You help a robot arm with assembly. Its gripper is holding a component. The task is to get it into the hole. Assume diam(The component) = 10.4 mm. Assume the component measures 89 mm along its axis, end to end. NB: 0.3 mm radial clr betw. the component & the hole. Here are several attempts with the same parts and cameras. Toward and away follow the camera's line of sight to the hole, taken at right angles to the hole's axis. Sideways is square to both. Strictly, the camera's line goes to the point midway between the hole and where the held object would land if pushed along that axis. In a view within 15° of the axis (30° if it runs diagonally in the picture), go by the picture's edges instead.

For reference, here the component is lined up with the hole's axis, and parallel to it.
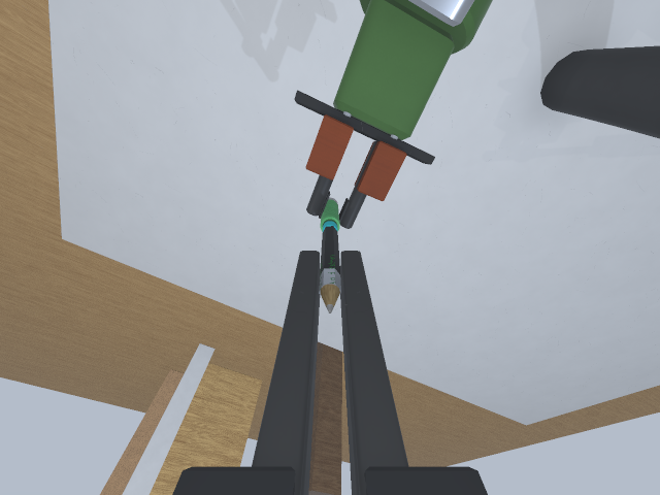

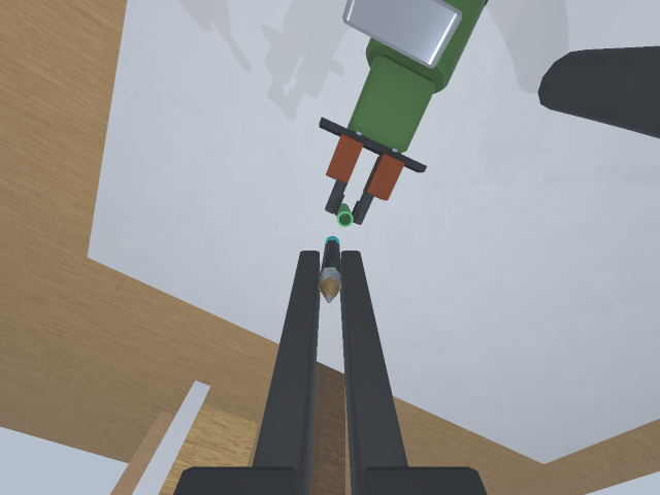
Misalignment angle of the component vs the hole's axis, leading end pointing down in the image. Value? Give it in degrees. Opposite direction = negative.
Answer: 3

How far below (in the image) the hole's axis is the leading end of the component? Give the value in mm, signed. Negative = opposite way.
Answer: 7.2

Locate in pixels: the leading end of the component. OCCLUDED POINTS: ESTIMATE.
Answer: [332, 242]

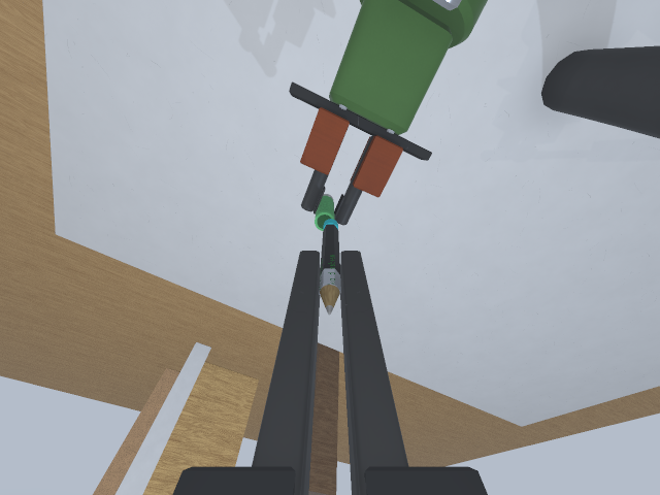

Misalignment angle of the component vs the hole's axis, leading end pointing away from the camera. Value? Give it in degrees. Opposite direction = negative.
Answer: -2

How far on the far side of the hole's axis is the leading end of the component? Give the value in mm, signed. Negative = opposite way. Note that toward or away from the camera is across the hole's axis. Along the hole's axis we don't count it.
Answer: 2.2

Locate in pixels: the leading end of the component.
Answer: [330, 225]

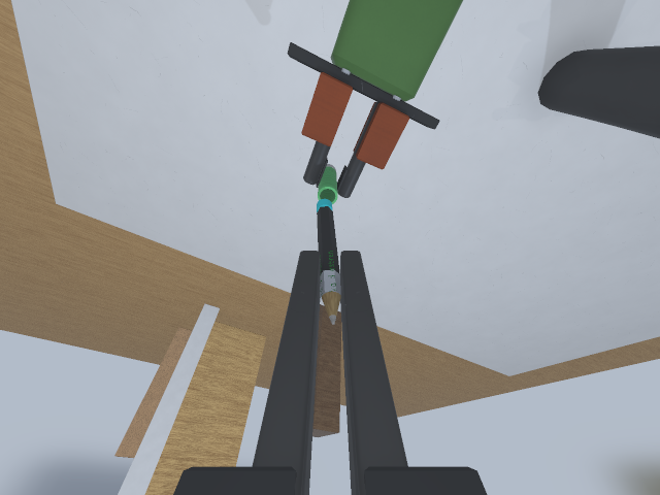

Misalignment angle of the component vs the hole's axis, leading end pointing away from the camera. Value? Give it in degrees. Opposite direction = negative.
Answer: -8

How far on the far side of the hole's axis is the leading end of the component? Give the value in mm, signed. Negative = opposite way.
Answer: 1.4

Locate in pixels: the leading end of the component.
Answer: [324, 204]

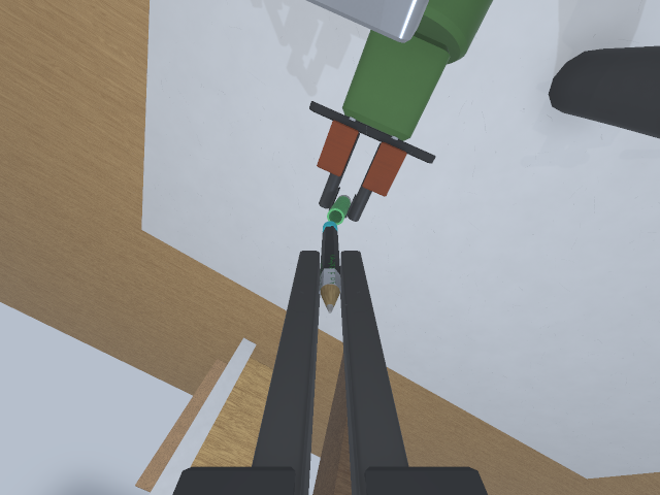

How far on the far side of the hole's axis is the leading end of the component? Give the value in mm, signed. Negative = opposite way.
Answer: -1.8

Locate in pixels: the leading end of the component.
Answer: [330, 227]

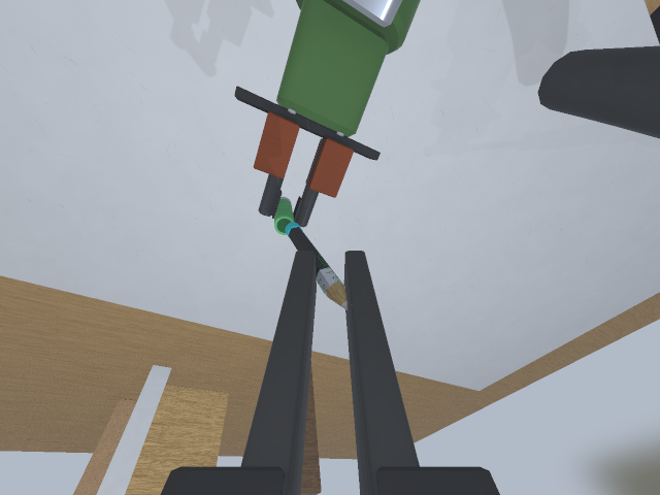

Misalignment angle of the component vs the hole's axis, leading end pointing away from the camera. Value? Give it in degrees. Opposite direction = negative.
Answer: -1

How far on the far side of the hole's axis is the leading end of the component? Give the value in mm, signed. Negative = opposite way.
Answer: 0.6

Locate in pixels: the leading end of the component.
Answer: [292, 228]

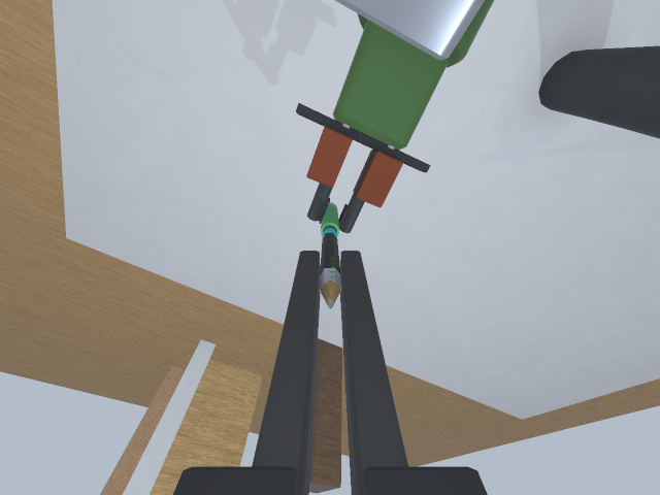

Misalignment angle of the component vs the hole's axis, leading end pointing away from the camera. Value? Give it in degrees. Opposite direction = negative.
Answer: 6

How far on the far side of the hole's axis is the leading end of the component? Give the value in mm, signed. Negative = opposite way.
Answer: -1.7

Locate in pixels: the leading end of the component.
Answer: [329, 234]

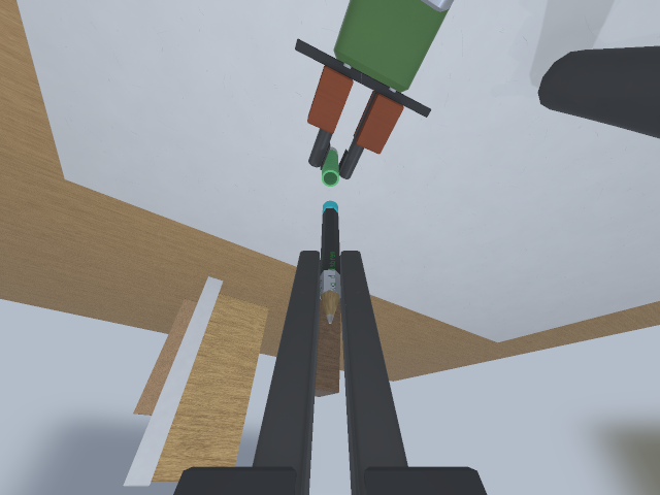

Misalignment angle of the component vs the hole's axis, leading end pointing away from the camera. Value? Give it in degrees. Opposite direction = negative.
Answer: 0

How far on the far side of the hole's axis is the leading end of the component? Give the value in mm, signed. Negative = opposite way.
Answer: 0.0

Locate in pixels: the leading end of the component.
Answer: [330, 206]
